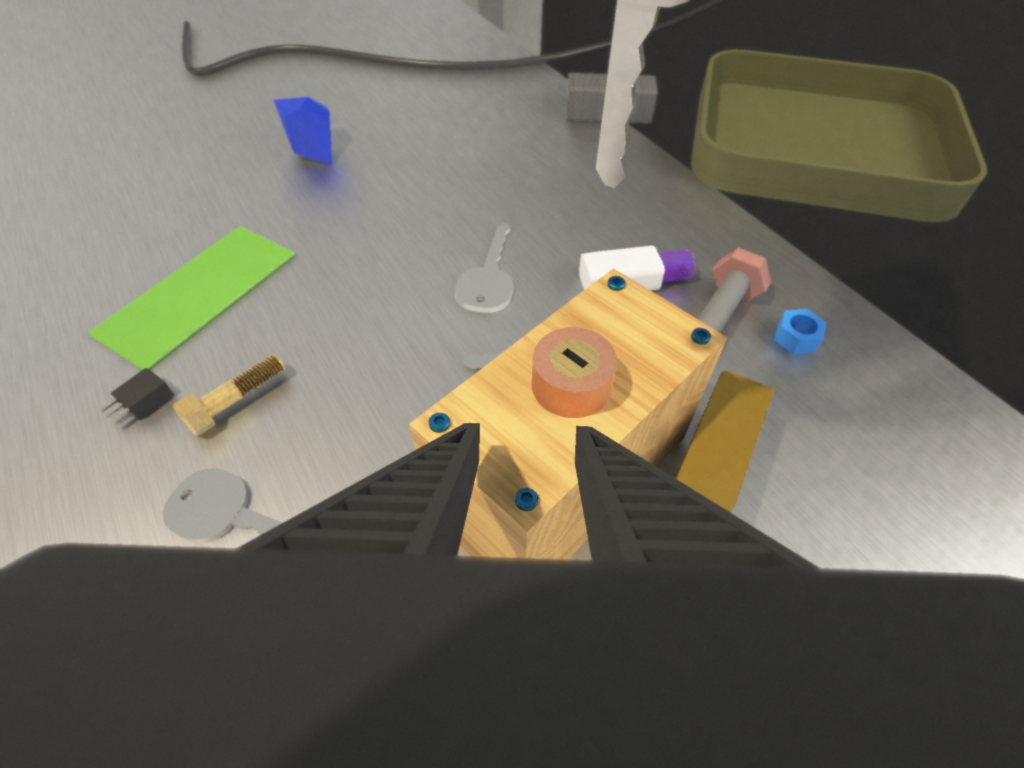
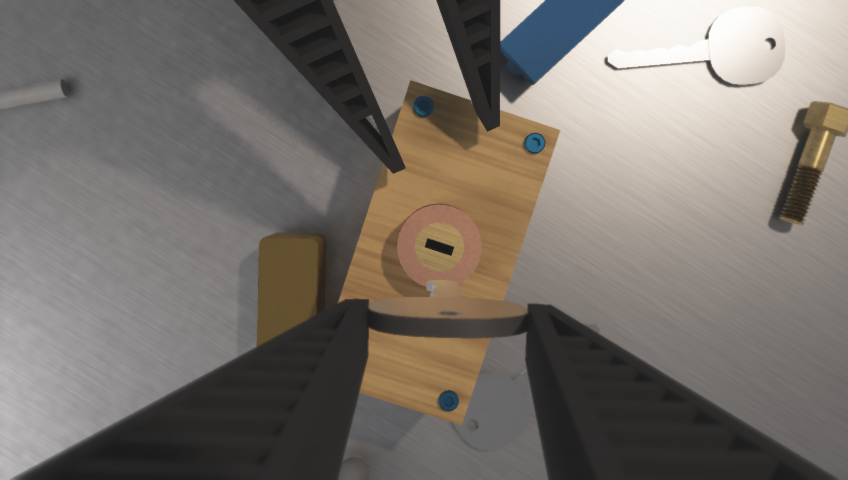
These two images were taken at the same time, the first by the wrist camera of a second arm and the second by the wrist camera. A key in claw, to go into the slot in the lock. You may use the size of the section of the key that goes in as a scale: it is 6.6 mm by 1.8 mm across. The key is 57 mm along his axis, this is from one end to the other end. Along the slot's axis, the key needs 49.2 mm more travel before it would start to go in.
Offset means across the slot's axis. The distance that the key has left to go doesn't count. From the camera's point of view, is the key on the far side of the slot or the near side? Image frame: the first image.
The far side
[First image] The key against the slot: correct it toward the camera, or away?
toward the camera
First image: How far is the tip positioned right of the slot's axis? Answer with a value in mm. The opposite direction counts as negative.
2.4
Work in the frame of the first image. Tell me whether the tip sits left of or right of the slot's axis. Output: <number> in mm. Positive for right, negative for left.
2.4
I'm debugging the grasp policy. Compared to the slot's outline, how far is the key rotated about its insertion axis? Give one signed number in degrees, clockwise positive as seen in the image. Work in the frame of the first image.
-17°
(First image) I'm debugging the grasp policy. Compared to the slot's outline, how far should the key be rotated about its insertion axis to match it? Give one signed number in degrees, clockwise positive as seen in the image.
17°
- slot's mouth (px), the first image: (575, 358)
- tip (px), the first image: (611, 184)
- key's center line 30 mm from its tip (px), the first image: (637, 17)
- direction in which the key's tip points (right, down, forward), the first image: [-0.01, 0.61, 0.79]
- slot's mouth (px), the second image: (439, 247)
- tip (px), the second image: (439, 284)
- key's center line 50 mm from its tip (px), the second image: (448, 321)
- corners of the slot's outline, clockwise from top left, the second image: (427, 238), (454, 246), (451, 256), (424, 247)
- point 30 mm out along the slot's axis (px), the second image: (443, 256)
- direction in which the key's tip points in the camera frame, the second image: [-0.01, -0.06, 1.00]
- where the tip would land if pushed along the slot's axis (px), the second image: (434, 263)
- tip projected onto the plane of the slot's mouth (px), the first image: (585, 348)
